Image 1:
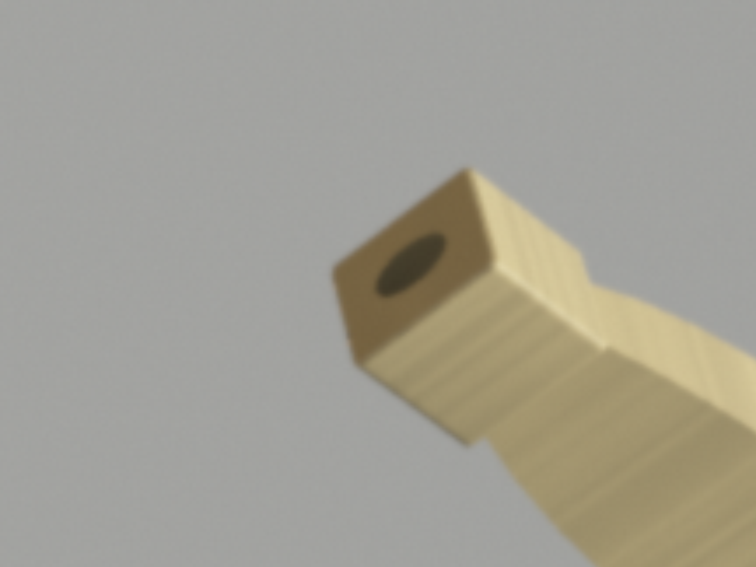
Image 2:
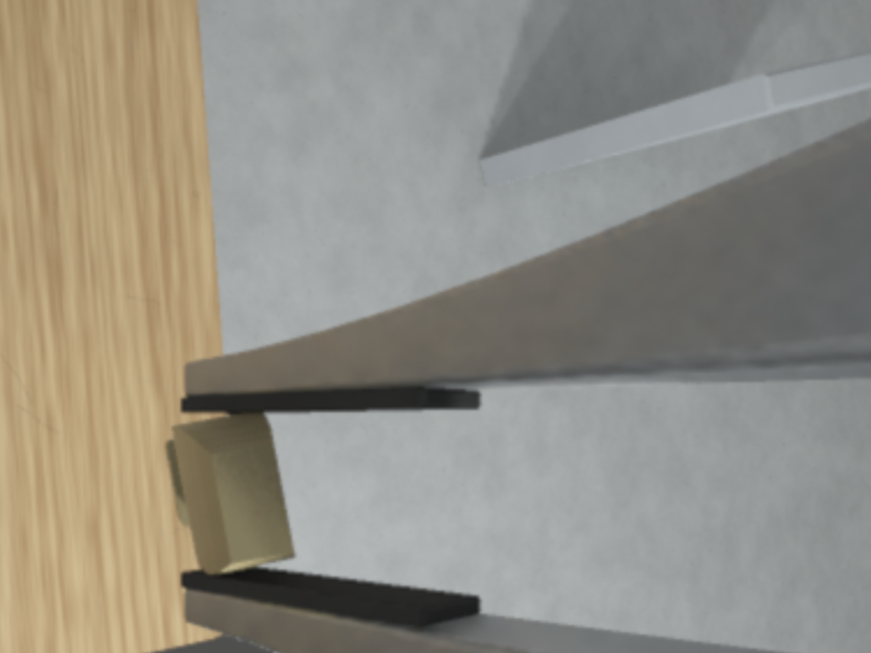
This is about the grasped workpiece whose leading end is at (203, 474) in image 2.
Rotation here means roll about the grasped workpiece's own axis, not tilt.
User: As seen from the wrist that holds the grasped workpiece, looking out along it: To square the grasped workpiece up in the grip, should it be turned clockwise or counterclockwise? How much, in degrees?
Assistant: Clockwise, 11 degrees
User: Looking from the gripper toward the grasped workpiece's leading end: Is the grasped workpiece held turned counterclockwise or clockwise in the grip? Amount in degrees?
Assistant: Counterclockwise, 11 degrees
